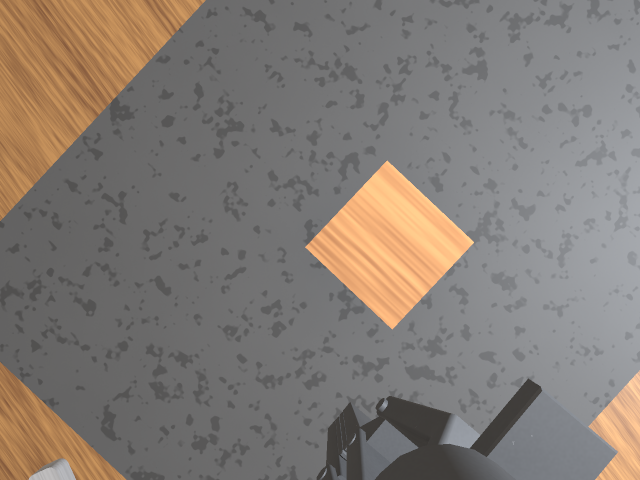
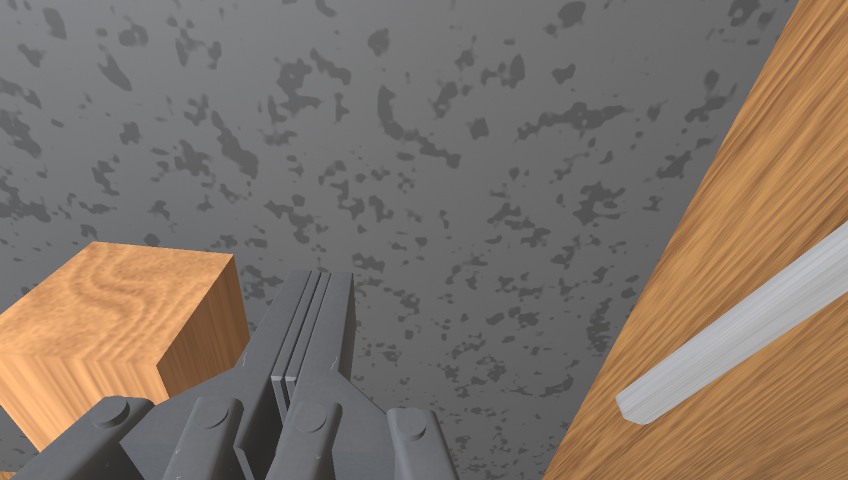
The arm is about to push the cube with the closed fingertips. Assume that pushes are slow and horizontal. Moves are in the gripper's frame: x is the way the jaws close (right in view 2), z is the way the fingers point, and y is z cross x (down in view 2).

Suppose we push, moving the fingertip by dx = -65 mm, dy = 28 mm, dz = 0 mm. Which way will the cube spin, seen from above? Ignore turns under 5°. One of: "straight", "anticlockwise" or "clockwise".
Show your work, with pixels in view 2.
The push goes from [325, 299] to [105, 362].
In view 2, it goes mostly left.
The center of mass is at [142, 347]. Projected to the push's height, it's at [111, 387].
The push's line passes above the center of mass.
Pushing left, above the center of mass, turns it counterclockwise.
Answer: anticlockwise
